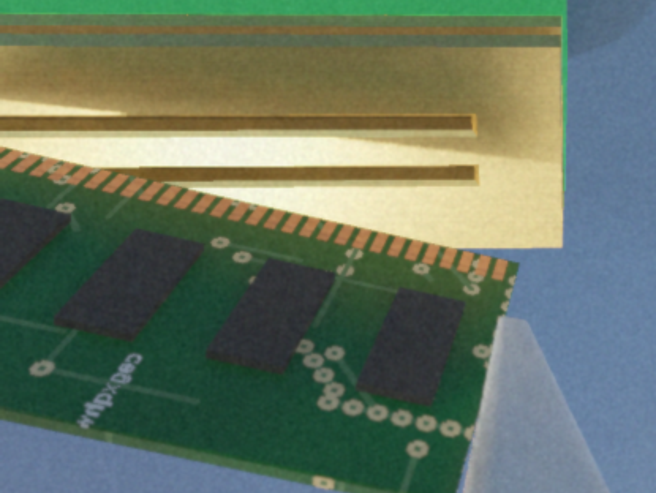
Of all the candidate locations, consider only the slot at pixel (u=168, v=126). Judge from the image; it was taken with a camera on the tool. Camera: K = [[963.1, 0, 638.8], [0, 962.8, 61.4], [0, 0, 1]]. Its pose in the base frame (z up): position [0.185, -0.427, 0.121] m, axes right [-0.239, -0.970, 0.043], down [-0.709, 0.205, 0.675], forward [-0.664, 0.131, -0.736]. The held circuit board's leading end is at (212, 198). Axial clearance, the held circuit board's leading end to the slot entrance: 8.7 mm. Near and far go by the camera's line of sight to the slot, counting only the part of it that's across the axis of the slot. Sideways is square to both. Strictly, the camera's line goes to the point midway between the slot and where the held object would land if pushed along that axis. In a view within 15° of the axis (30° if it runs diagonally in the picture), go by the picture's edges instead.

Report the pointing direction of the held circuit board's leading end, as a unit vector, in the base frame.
[-0.33, -0.02, -0.94]
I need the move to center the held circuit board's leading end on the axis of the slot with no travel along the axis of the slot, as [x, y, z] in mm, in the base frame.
[6.3, 5.8, -1.4]
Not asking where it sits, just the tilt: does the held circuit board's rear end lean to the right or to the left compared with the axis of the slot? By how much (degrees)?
left, 6°
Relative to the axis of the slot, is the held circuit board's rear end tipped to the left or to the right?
left
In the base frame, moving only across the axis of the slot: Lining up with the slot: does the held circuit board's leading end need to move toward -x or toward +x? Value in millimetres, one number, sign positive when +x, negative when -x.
+6.3
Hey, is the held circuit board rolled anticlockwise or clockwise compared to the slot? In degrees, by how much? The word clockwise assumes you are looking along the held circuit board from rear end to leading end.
clockwise, 12°
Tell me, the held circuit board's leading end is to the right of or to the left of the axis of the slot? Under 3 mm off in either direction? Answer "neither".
right
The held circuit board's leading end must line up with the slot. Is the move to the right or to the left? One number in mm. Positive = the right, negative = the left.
-8.7
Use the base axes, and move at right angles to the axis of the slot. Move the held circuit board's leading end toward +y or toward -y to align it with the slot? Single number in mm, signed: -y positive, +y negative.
-5.8
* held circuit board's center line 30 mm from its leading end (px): (54, 384)
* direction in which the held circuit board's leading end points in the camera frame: [0.05, -0.41, 0.91]
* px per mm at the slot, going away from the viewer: 7.0
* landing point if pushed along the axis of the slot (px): (236, 159)
